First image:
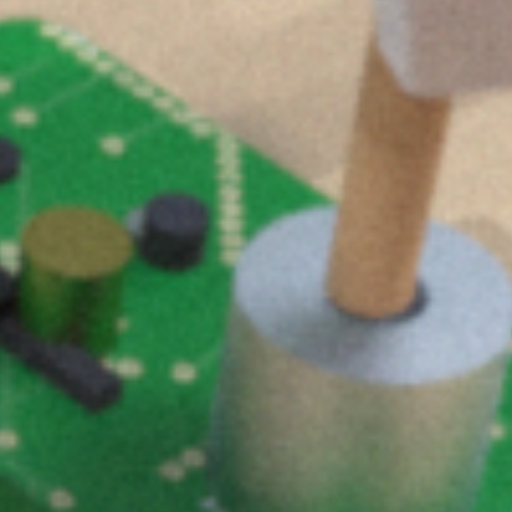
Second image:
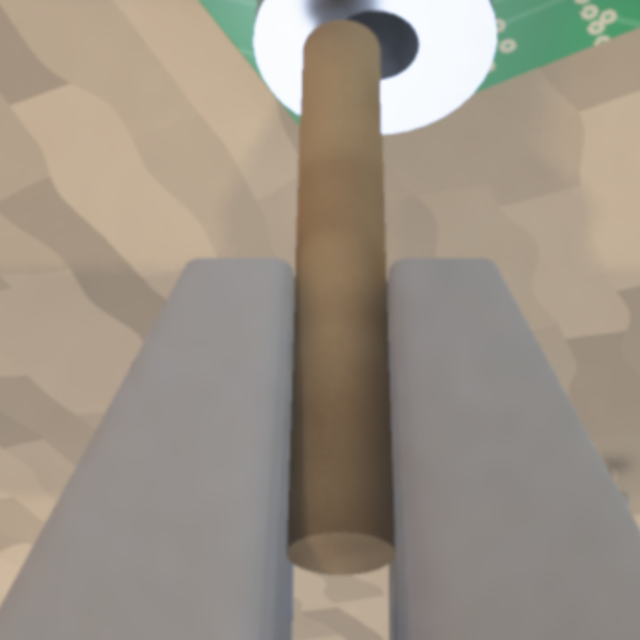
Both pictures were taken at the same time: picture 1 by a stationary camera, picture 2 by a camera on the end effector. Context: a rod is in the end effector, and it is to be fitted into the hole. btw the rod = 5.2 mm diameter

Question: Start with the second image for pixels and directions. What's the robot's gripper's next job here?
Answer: Move the rod 2.3 mm right and 1.7 mm farther from the camera. Then guide it straight in.

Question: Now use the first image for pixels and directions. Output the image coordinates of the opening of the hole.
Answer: [375, 292]

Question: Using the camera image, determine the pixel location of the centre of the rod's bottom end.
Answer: [368, 288]

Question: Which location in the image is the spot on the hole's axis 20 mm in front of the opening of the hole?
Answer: [430, 16]

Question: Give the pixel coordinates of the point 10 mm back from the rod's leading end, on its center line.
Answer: [395, 152]

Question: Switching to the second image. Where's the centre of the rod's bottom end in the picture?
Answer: [340, 51]

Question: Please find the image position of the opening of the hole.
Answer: [375, 46]

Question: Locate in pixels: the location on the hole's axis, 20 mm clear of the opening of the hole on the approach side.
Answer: [381, 278]

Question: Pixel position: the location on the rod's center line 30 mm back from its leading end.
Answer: [340, 456]

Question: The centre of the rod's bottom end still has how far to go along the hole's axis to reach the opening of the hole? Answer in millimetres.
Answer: 2.4 mm

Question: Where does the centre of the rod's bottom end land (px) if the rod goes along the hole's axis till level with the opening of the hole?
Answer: [340, 27]

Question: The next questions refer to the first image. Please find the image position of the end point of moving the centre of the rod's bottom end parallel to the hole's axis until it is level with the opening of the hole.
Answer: [362, 320]
